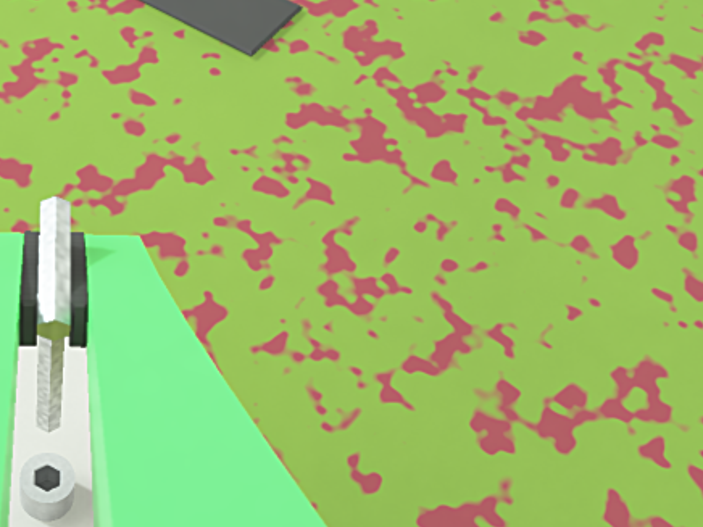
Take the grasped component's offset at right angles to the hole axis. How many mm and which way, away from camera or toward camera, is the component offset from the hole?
2.9 mm away from the camera.
